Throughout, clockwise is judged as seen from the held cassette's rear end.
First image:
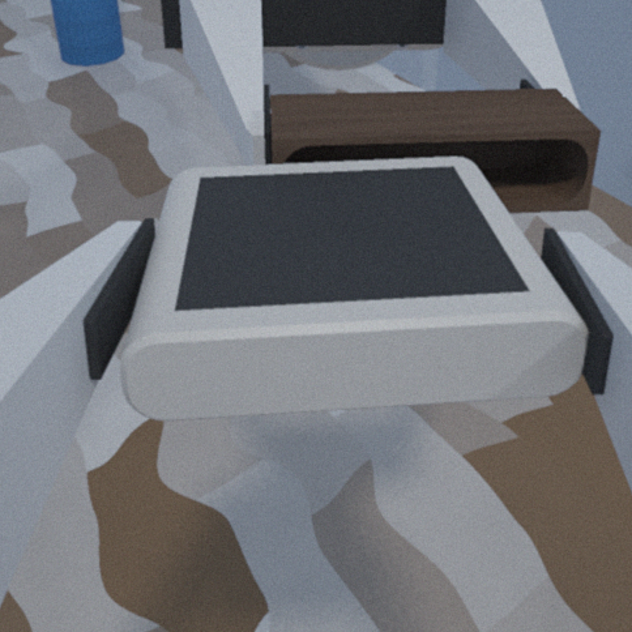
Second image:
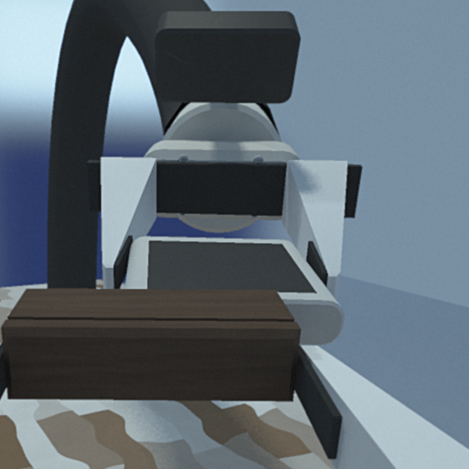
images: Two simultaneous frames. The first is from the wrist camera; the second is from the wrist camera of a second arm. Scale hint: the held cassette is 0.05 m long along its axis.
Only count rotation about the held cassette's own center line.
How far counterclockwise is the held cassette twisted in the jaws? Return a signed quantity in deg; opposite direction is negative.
2
